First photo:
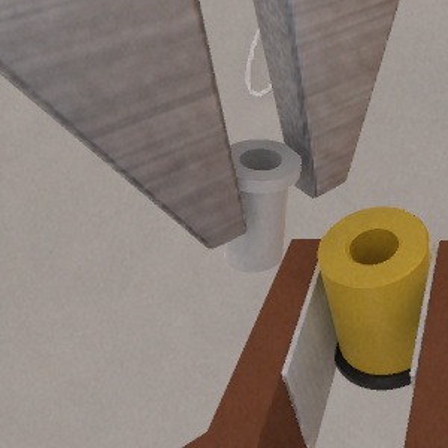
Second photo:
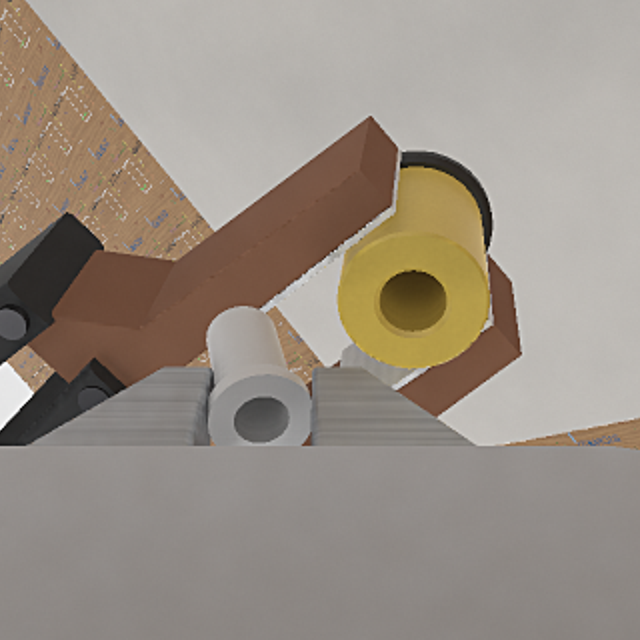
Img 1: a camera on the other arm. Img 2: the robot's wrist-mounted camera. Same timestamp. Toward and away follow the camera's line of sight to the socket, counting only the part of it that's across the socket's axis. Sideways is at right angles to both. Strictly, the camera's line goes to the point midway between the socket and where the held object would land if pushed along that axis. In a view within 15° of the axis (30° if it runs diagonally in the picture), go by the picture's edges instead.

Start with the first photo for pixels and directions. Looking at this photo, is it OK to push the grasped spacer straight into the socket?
Not yet. Swing the grasped spacer's tail end 15 degrees left and 5 degrees toward the camera, pivoting on its tip. Move the grasped spacer 17.7 mm right and 7.3 mm away from the camera. Then push it straight in.
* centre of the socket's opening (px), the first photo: (373, 243)
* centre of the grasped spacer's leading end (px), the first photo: (254, 255)
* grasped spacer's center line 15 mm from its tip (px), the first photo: (260, 169)
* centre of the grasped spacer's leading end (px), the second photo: (241, 337)
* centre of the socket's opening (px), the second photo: (412, 303)
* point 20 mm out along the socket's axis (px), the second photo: (409, 386)
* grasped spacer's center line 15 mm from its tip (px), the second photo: (259, 410)
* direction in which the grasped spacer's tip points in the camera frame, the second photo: [-0.18, -0.54, 0.82]
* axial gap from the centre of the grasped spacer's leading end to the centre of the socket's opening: 12.1 mm
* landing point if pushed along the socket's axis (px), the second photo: (257, 291)
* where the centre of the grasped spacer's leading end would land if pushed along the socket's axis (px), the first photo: (271, 308)
